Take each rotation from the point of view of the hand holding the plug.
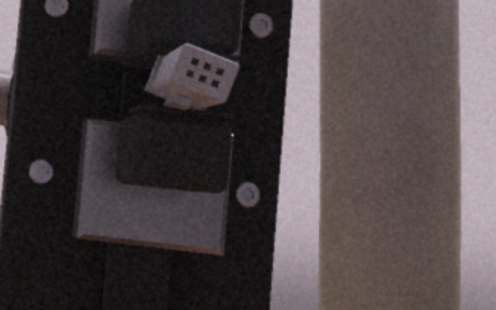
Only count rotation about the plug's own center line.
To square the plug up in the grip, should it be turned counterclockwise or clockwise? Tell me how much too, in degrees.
17° clockwise
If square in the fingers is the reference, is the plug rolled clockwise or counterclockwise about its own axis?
Counterclockwise
